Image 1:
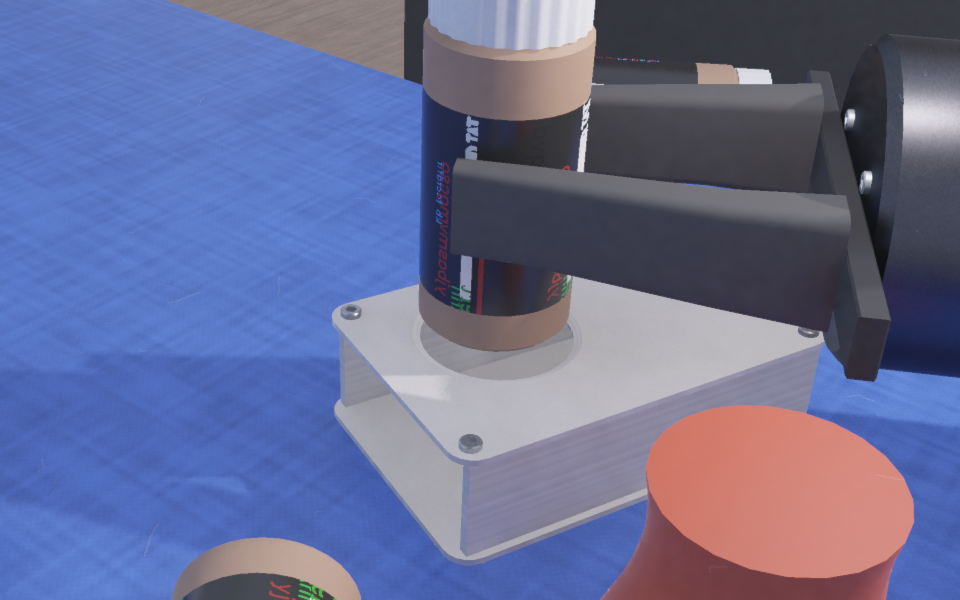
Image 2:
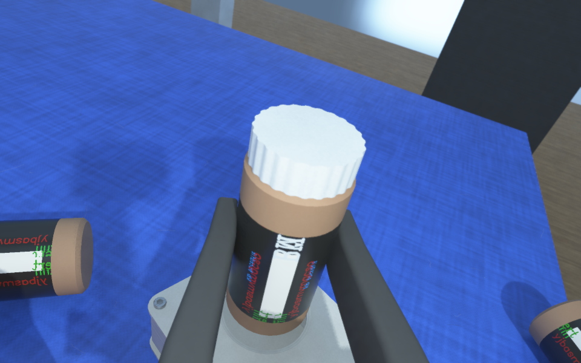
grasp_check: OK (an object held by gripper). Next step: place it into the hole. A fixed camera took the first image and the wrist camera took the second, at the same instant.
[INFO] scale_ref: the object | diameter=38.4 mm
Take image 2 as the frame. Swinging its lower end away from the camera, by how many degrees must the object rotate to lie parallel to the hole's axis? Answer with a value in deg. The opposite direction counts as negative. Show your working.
If it were straight, the object would be seen about 35° from end-on
It's seen about 35° from end-on
Its top leans 35 - 35 = 0°
=> 0
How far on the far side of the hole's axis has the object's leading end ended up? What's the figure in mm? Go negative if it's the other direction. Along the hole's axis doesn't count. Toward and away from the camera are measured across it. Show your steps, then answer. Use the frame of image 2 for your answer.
Image 2: lower end at (267, 298), hole at (265, 308)
Image 1: lower end at (493, 313), hole at (497, 332)
Let g be the gap along the axis, d the offset away from image 2's camera, and s the offset to the right in image 2
s ≈ -0.4 mm
In image 2 it looks 4.2 mm out along the axis: 0.56 g + 0.83 d = 4.2
In image 1 it looks 4.9 mm out along the axis: 0.84 g + 0.2 d + 0.51 s = 4.9
Solving: g = 5.8 mm, d = 1.1 mm
=> 1.1
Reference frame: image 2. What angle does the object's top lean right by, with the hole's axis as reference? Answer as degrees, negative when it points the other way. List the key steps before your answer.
Lower end at (267, 298)
50 mm back along its center line: (287, 222)
If it were straight, that would be at (289, 221)
The difference has a component of 1.8 px left
At about 2.63 px/mm, that's 1.8 / 2.63 = 0.7 mm
Its top leans asin(0.7 / 50) = 1° that way, so its lower end points right
=> -1
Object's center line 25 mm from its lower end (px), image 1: (498, 227)
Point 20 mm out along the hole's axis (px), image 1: (500, 265)
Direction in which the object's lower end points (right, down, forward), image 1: [-0.04, 0.84, 0.54]
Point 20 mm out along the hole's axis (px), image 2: (273, 282)
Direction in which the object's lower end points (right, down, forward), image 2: [-0.18, 0.77, 0.61]
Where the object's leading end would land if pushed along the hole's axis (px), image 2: (265, 305)
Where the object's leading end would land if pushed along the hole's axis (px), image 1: (492, 332)
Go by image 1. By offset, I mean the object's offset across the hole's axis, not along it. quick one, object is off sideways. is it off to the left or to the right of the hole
to the left
